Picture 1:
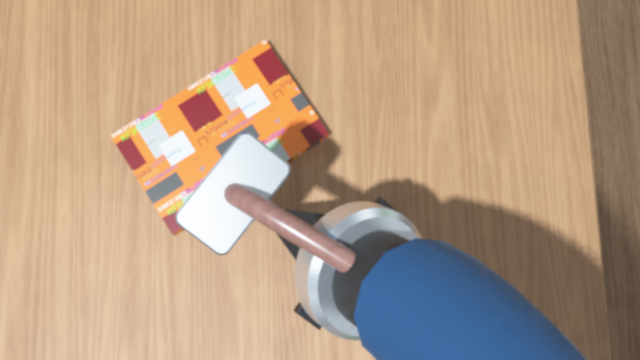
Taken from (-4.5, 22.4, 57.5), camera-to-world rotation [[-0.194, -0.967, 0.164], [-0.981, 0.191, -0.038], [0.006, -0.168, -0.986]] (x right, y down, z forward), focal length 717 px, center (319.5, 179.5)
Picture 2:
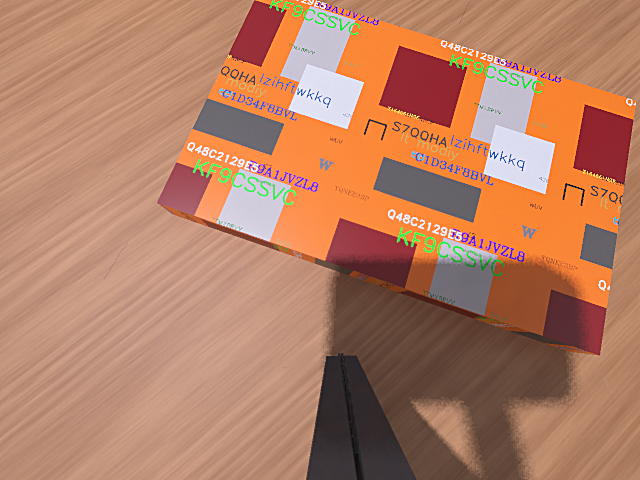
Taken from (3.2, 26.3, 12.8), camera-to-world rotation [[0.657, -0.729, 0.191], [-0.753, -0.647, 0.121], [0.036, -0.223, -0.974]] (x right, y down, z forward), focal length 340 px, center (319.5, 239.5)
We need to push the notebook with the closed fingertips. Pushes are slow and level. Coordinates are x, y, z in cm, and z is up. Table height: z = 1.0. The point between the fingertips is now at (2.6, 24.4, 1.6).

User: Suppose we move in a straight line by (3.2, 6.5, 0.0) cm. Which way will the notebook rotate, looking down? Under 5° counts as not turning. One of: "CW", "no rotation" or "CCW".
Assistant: CW

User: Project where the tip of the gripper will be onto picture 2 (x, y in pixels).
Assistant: (257, 171)
